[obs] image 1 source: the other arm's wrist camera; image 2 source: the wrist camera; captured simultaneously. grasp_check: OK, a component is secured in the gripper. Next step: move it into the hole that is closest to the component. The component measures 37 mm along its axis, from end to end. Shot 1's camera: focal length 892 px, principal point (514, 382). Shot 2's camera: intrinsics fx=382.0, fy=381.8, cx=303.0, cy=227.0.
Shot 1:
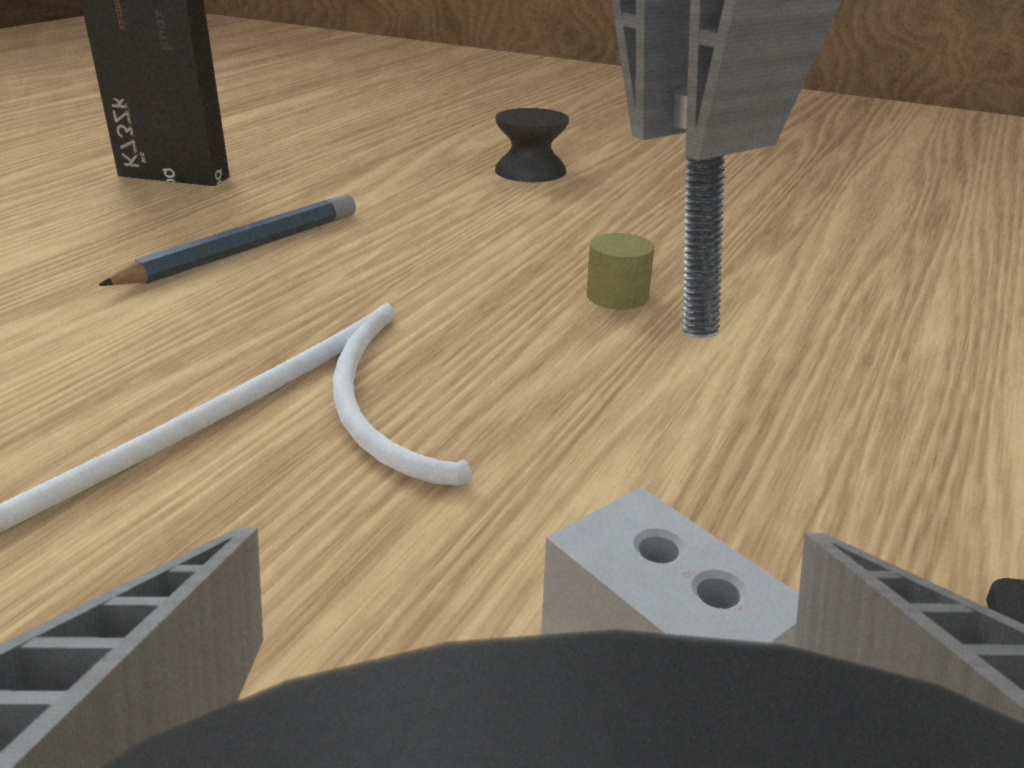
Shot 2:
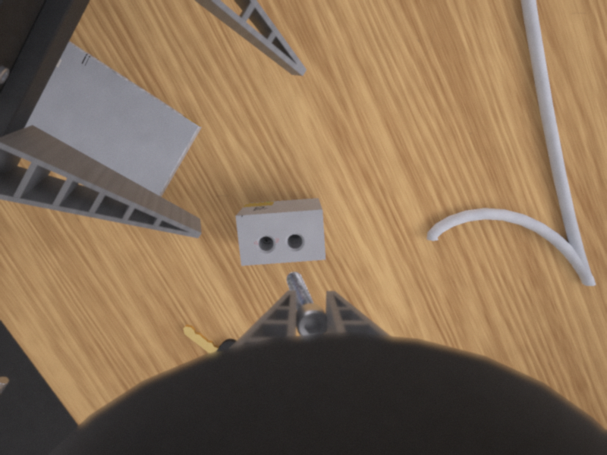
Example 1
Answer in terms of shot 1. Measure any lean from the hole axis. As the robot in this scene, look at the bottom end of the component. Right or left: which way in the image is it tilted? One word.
right

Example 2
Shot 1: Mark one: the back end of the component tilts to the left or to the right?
left

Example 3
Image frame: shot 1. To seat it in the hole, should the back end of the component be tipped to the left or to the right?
right

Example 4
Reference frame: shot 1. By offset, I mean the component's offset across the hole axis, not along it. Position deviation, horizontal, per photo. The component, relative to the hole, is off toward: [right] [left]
Right

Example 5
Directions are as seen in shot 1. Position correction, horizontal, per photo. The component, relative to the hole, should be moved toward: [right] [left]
Left

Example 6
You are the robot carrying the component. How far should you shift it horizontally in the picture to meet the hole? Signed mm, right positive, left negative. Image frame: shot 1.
-2.0 mm

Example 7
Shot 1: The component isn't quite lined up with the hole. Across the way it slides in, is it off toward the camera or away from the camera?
away

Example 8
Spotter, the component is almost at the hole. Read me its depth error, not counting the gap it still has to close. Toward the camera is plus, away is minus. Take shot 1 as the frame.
-2.2 mm

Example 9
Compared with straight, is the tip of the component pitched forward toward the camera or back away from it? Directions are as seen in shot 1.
The tip is pitched forward toward the camera.

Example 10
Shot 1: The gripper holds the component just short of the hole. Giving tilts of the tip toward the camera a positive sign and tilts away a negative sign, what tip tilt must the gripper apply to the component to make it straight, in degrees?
-7°

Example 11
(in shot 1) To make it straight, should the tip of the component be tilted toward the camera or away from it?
The tip should be tilted 7° away from the camera.
